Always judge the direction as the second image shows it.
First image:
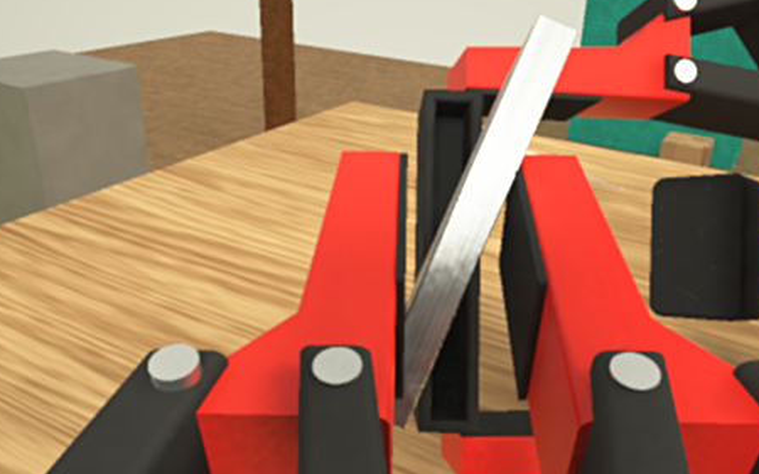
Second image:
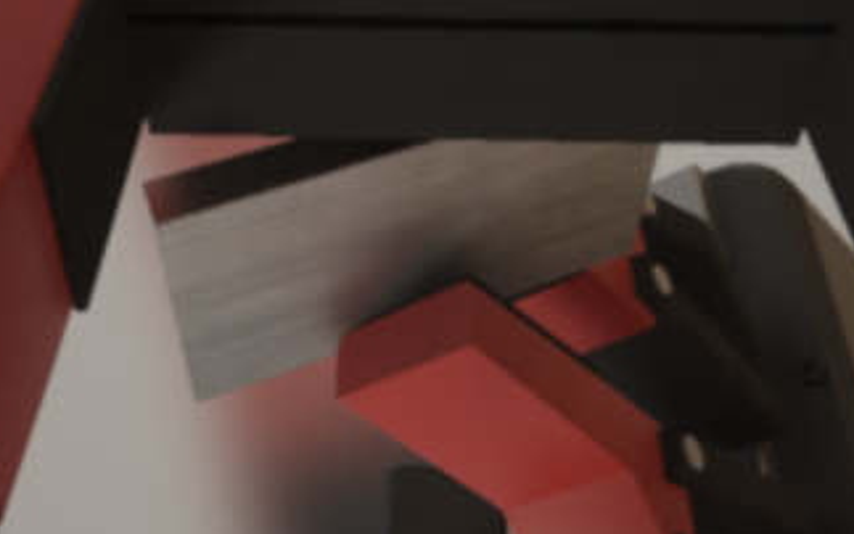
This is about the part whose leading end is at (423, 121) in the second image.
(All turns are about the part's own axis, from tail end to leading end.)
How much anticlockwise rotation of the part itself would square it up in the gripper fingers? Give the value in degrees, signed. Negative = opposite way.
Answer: -23
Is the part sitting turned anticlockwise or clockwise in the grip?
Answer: anticlockwise
